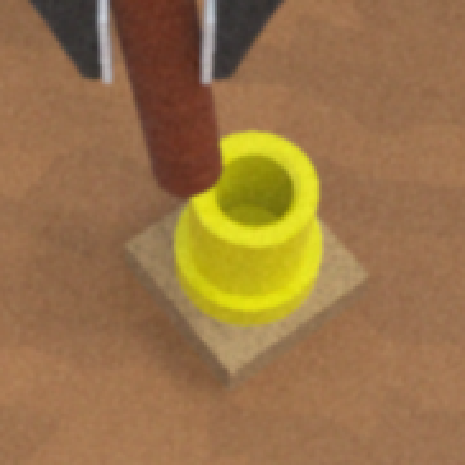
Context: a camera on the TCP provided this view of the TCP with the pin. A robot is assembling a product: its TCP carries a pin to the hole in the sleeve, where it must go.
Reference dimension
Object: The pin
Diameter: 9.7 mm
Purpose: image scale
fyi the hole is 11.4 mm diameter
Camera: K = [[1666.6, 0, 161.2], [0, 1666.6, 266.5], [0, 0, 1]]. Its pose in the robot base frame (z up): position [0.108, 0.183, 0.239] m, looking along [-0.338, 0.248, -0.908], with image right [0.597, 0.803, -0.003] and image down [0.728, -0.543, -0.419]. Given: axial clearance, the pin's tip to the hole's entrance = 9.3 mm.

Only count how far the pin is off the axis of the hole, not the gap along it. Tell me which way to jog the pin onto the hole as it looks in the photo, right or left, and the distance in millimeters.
Right, 9 millimeters
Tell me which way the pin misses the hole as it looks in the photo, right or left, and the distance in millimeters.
Left, 9 millimeters
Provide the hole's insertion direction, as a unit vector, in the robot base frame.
[0.00, 0.00, -1.00]
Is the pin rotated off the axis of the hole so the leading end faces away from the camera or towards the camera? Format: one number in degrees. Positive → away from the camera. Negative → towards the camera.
1
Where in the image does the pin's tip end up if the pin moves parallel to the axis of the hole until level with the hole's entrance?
(187, 196)
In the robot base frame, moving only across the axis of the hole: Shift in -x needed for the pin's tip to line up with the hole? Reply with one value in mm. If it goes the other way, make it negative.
-4
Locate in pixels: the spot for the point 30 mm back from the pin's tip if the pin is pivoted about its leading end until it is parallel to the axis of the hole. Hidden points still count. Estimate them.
(190, 44)
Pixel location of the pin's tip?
(187, 165)
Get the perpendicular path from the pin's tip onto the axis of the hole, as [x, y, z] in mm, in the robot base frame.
[4.4, 8.4, 0.0]
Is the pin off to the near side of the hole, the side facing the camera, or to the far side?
near
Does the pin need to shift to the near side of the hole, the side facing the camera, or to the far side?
far
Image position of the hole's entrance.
(254, 187)
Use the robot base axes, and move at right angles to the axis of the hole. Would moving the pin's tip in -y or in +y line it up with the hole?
+y
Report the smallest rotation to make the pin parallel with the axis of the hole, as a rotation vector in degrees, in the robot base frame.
[-5, 3, 0]
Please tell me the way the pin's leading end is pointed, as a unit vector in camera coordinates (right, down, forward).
[0.11, 0.40, 0.91]
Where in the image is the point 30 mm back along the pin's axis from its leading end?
(162, 48)
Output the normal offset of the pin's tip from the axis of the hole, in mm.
9 mm
